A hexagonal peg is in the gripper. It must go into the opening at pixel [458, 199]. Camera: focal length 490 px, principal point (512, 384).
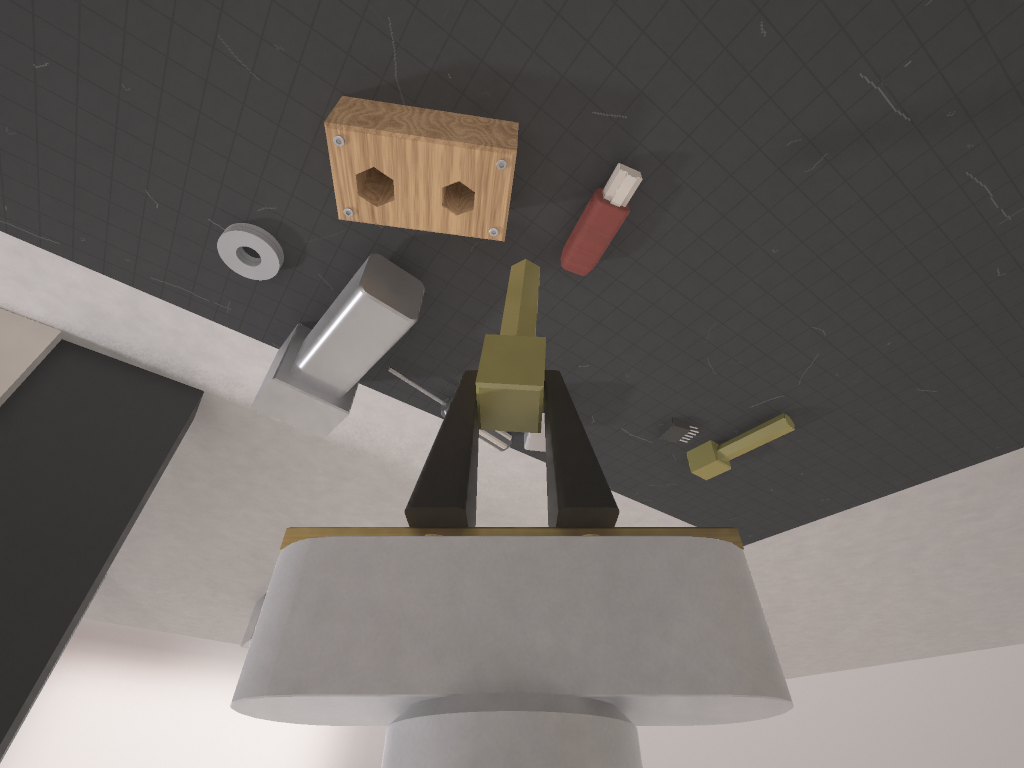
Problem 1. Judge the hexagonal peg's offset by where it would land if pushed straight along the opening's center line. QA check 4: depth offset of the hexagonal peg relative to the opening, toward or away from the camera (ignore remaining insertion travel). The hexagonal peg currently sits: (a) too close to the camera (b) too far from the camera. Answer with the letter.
b
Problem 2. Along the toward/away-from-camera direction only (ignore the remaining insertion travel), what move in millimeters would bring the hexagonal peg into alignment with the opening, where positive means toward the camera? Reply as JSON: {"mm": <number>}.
{"mm": 12.0}
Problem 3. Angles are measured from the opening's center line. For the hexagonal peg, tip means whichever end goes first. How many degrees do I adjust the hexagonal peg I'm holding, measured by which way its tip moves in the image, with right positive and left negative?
-3.7°
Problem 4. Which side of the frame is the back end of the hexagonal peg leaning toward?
Left
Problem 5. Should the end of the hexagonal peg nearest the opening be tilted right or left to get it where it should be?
left
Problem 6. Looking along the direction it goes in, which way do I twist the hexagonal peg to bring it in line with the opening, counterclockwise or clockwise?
Twist it 7.6° clockwise.
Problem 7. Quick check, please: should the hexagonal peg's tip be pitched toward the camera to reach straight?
Yes
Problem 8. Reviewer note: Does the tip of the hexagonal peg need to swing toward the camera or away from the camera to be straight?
The tip needs to swing 7.4° toward the camera.
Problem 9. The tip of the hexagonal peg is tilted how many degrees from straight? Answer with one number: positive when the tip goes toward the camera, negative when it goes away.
-7.4°
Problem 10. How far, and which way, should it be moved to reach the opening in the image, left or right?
31.5 mm left
